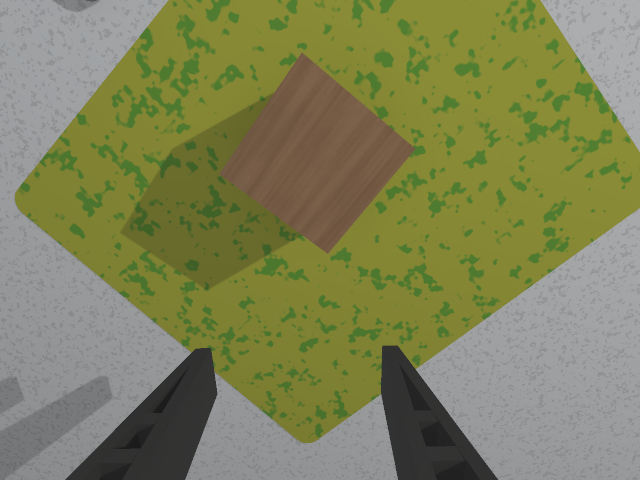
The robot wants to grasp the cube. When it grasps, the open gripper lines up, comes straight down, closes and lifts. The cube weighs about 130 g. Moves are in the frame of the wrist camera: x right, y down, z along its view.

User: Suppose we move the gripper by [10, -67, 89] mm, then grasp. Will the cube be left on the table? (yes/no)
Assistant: yes
